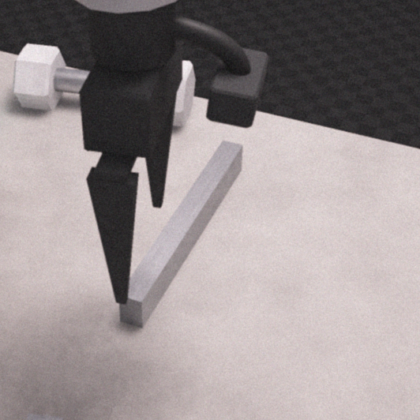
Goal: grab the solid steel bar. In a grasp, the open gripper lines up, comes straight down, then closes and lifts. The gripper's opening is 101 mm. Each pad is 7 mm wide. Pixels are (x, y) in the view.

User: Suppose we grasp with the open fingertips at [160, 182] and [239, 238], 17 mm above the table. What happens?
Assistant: It swings in the fingers, since they grip too far from its center of mass.
